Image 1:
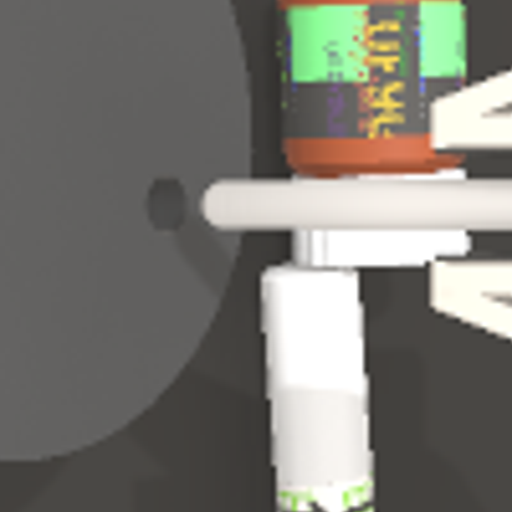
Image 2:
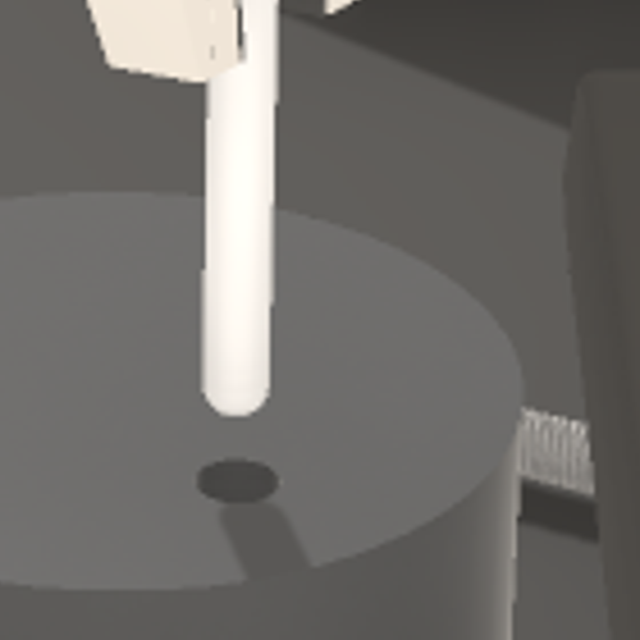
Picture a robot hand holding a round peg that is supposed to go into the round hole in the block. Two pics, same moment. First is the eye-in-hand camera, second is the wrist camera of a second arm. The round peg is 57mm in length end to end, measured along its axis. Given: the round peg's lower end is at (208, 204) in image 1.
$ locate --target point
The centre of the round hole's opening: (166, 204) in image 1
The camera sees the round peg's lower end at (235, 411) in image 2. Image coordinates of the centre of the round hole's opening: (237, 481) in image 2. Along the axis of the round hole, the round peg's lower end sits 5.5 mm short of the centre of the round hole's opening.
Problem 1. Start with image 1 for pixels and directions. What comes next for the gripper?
It's lined up and straight, so push it straight in.
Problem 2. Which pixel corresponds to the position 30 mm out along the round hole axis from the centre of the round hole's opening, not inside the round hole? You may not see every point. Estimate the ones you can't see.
(419, 204)
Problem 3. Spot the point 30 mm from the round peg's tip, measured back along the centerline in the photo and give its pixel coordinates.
(469, 204)
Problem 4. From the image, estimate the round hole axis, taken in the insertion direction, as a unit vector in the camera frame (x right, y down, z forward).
[-0.87, 0.00, 0.49]
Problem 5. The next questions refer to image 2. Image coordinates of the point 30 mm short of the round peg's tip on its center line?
(242, 23)
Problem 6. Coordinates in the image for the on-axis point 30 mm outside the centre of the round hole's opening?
(244, 98)
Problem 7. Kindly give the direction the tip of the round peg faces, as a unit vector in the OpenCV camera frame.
[0.01, 0.91, 0.41]
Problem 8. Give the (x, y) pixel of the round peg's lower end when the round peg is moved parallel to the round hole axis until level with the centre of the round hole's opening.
(234, 480)
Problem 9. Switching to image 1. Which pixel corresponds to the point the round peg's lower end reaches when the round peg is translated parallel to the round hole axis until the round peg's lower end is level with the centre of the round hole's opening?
(164, 204)
